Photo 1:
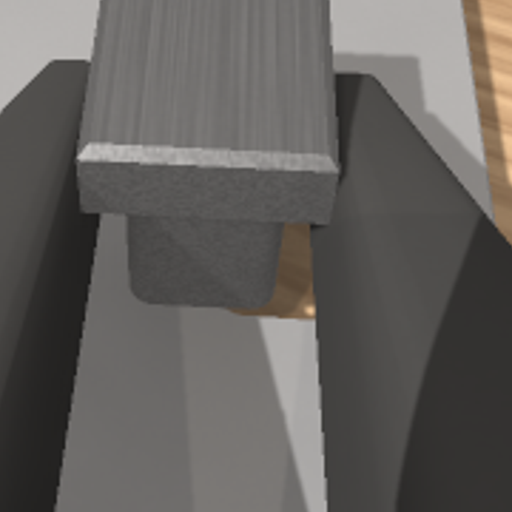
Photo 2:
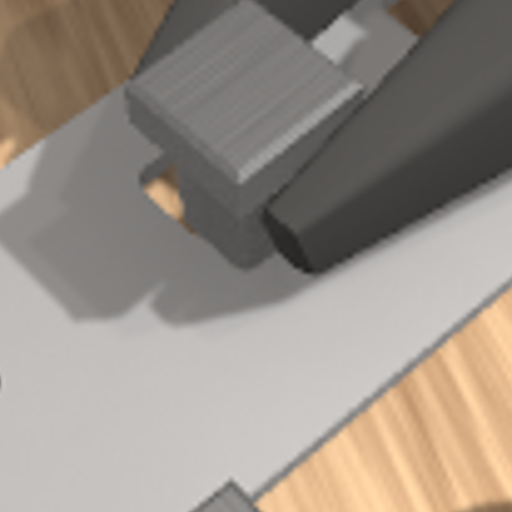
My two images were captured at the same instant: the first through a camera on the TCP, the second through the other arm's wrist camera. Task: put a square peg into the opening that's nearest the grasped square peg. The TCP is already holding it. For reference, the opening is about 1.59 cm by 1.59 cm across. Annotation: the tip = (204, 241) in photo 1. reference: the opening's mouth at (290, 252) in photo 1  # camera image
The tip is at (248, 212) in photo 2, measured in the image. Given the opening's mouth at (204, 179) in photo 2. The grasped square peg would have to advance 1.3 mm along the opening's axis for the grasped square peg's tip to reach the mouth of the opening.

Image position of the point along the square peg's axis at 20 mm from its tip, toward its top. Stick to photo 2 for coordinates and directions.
(244, 130)
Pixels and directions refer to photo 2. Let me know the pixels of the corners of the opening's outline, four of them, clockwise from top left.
(131, 177), (210, 120), (279, 181), (198, 242)
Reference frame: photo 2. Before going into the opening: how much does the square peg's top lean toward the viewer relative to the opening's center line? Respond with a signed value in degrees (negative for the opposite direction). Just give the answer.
0
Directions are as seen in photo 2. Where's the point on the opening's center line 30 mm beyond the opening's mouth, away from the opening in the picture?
(192, 47)
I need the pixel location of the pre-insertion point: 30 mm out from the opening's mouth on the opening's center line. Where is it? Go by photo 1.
(318, 75)
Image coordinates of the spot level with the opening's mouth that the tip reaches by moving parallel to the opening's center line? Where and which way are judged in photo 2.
(248, 217)
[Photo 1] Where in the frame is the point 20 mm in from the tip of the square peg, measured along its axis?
(209, 129)
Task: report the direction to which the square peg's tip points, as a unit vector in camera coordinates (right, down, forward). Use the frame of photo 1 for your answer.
[-0.02, 0.70, 0.71]
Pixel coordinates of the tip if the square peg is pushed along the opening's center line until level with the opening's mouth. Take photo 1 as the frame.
(203, 248)
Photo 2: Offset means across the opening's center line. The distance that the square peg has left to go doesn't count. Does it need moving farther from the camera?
Yes.
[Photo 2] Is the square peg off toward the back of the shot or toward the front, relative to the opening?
Toward the front
